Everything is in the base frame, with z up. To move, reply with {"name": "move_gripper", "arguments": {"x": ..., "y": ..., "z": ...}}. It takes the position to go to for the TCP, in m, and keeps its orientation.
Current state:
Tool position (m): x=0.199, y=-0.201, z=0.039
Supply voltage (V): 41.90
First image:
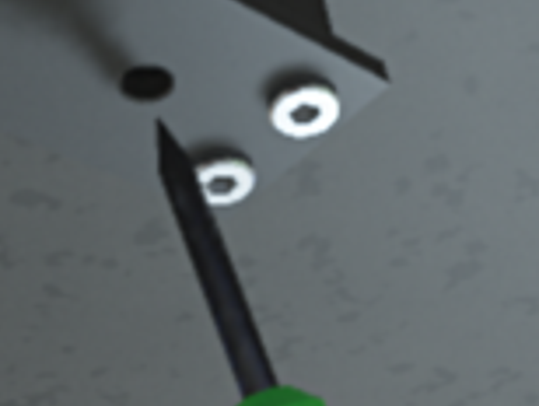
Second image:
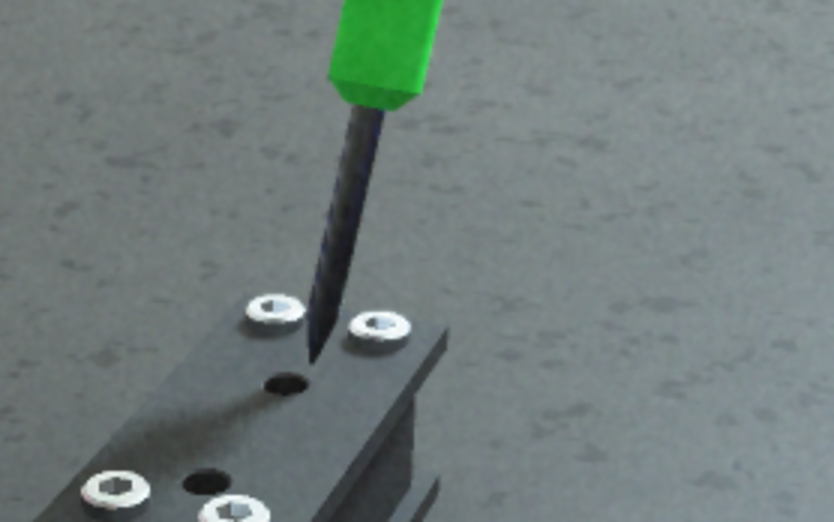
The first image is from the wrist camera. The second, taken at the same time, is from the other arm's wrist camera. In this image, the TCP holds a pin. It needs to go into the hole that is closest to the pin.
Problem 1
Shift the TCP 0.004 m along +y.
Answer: {"name": "move_gripper", "arguments": {"x": 0.199, "y": -0.197, "z": 0.039}}
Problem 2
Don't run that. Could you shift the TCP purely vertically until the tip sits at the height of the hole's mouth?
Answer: {"name": "move_gripper", "arguments": {"x": 0.199, "y": -0.201, "z": 0.038}}
